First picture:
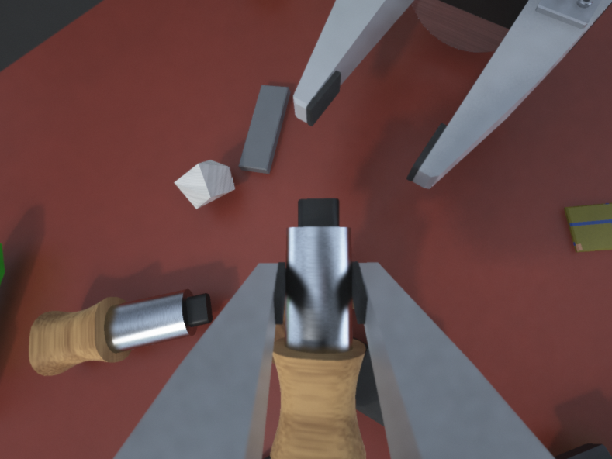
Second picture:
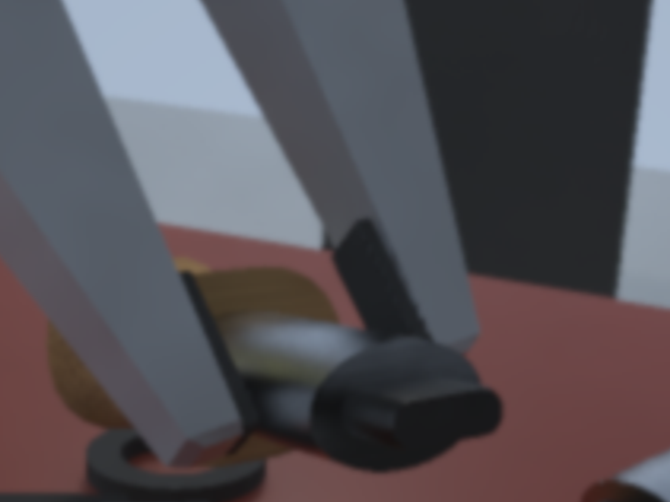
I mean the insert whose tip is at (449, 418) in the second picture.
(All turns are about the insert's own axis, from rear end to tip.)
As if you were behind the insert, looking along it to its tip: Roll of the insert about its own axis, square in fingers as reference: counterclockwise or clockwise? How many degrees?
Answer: Counterclockwise, 10°

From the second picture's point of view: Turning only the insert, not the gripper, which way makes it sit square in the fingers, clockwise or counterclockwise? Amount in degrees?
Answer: Counterclockwise, 10°
